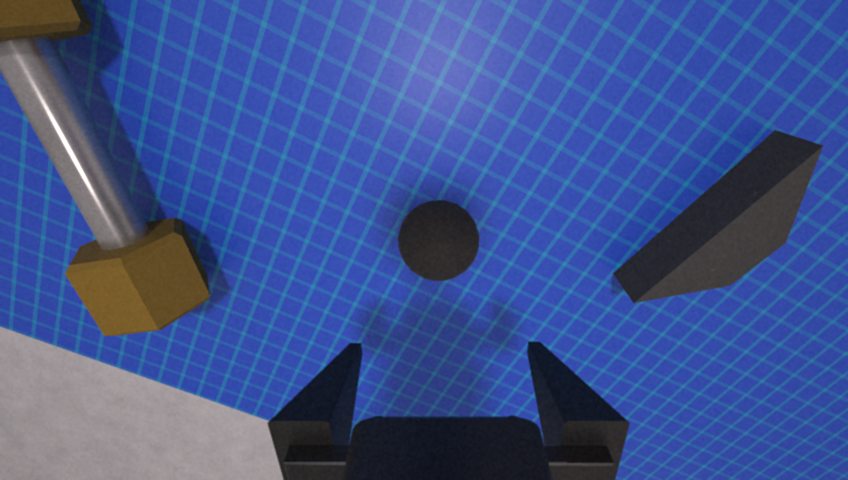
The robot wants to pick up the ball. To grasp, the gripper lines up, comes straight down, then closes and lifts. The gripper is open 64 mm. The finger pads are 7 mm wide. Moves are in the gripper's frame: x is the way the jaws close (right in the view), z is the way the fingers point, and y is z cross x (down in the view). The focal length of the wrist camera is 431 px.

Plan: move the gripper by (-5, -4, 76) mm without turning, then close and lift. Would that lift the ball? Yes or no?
Yes

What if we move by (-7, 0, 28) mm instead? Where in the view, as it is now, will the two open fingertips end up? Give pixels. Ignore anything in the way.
(356, 306) and (500, 305)

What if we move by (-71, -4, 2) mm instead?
(184, 337) and (344, 336)

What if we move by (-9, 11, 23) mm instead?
(353, 331) and (496, 330)

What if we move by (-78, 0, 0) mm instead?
(167, 349) and (327, 348)

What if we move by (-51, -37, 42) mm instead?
(254, 221) and (398, 218)

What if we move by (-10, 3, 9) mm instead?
(341, 339) and (497, 337)

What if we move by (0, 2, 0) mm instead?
(362, 351) and (527, 350)

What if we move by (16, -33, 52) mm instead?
(406, 215) and (547, 212)
